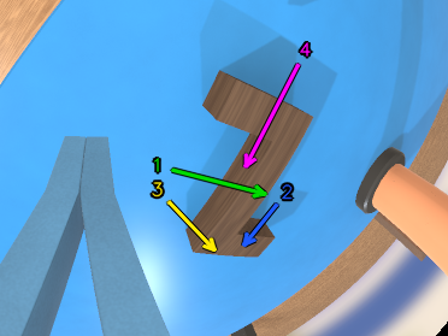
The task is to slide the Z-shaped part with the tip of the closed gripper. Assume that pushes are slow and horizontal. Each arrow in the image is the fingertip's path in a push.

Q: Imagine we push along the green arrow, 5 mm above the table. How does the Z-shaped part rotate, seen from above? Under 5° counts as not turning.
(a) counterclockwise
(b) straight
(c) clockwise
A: a
